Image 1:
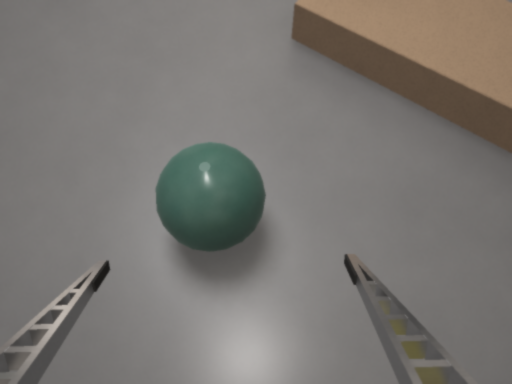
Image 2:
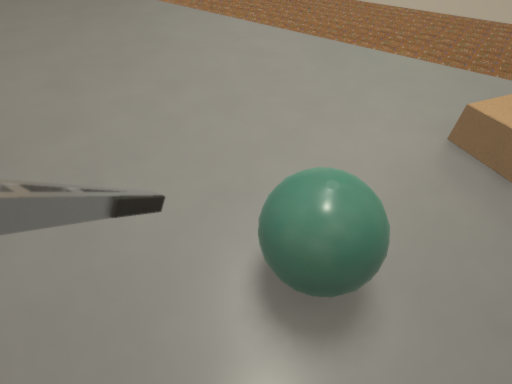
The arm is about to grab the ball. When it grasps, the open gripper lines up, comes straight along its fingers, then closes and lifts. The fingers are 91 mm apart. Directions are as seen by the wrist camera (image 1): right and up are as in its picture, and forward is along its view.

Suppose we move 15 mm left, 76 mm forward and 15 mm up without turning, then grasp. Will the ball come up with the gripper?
No

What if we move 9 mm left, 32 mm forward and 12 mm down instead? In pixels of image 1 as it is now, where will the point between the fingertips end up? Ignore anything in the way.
(213, 275)

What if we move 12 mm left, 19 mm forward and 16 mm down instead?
(203, 290)

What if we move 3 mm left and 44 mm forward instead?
(227, 245)

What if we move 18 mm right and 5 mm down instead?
(274, 275)

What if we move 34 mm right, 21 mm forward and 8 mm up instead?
(306, 235)

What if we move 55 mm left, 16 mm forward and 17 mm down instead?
(103, 295)

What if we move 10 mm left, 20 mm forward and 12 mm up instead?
(208, 225)

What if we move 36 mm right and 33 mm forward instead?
(308, 249)
